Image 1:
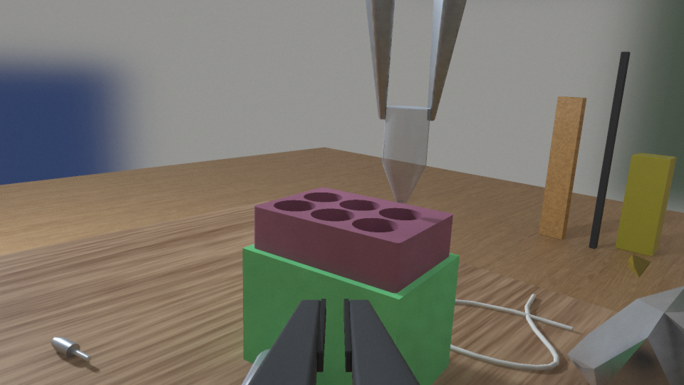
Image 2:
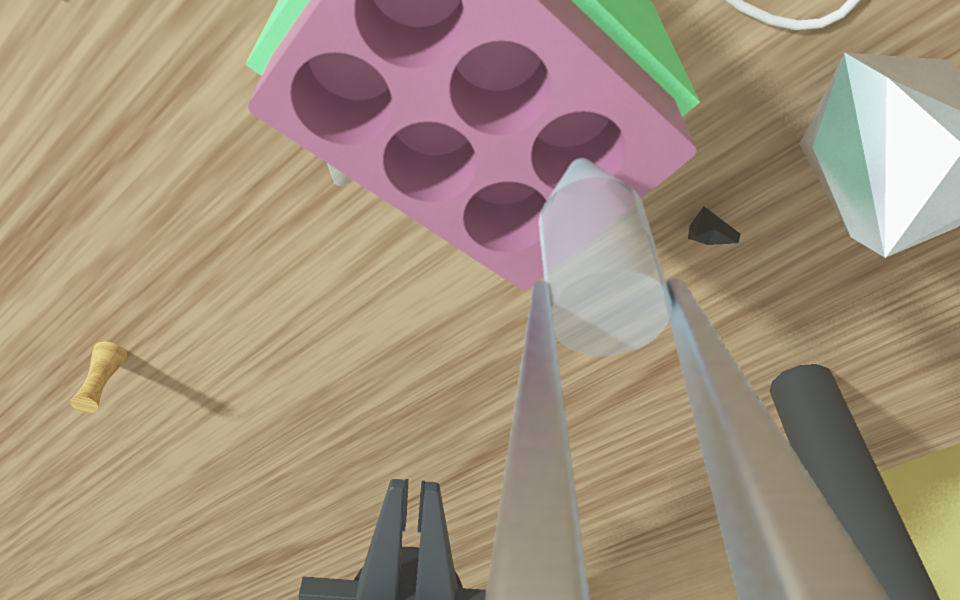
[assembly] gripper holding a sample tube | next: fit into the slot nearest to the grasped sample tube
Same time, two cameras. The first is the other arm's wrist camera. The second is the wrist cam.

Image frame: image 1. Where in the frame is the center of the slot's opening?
(400, 213)

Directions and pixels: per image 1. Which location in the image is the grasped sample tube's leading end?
(401, 202)

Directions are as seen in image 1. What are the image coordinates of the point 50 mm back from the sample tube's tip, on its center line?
(406, 124)

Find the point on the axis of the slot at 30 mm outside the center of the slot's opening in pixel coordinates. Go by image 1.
(403, 168)

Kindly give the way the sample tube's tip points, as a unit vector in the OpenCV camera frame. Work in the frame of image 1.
[-0.04, 0.97, 0.23]

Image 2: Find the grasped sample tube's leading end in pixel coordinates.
(581, 168)

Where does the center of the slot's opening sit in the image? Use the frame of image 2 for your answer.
(578, 154)

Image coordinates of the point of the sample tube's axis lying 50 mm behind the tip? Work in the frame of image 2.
(604, 285)

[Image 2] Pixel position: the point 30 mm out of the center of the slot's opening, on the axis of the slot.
(590, 214)

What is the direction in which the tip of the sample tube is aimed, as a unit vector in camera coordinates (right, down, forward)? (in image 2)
[-0.01, -0.69, 0.72]

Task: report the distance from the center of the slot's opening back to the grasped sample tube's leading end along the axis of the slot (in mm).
7.9 mm

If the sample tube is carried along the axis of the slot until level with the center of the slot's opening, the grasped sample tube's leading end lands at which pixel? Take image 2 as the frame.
(578, 154)

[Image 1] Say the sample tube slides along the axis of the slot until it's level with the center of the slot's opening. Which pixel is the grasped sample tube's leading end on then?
(400, 213)
